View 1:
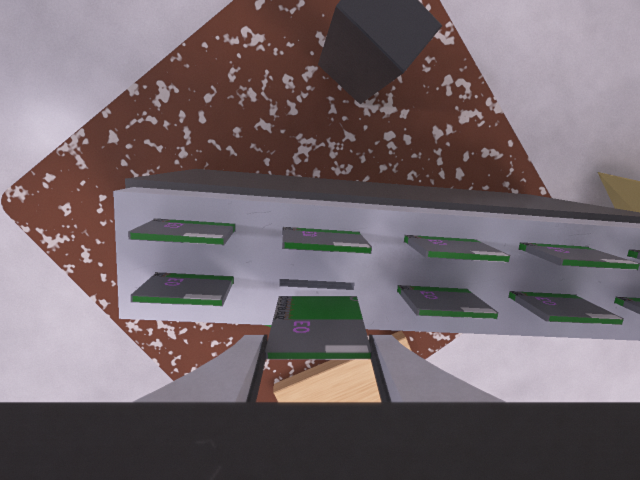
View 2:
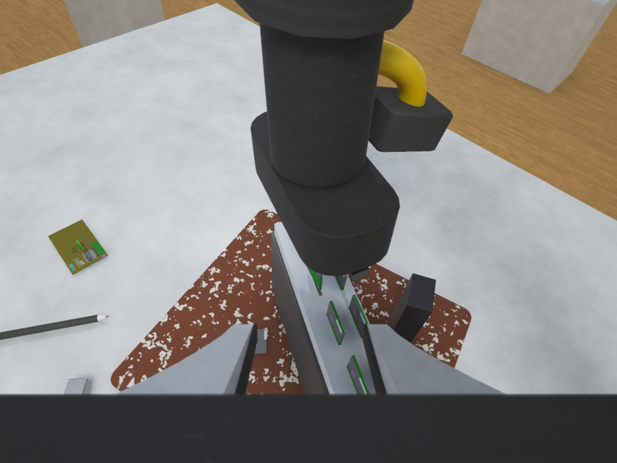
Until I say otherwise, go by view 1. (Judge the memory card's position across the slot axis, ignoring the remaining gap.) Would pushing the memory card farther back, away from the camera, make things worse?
Yes
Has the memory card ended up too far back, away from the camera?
Yes
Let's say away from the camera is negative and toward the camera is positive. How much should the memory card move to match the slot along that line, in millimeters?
+2.0 mm
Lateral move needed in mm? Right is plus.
0.7 mm
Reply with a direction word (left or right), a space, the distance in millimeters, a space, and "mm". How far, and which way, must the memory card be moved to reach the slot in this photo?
right 0.7 mm
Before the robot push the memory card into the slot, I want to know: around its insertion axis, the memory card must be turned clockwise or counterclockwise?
Clockwise
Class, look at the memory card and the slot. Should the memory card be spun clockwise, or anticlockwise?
clockwise
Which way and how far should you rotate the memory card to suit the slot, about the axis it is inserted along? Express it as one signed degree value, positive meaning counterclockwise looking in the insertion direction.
-5°
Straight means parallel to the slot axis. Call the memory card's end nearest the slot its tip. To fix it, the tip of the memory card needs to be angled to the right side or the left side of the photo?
It needs to be angled to the left side.
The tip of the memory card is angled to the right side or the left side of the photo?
It is angled to the right side.
